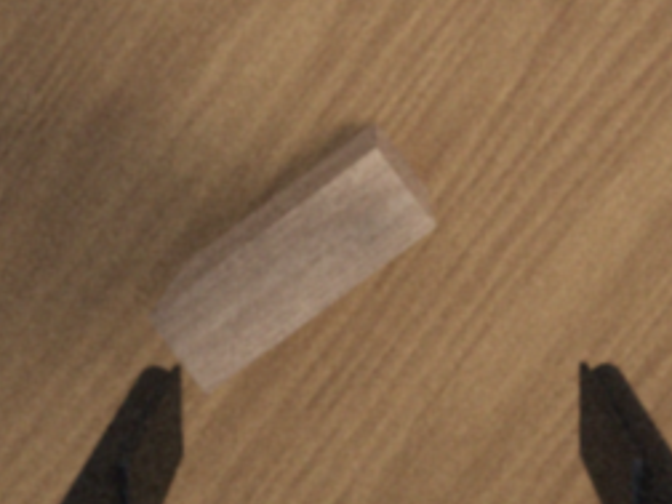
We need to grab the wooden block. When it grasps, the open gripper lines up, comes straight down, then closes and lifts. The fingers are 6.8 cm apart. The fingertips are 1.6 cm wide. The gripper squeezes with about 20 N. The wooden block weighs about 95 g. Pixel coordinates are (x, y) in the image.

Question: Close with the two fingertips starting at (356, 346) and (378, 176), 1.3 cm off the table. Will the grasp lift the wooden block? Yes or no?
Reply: No
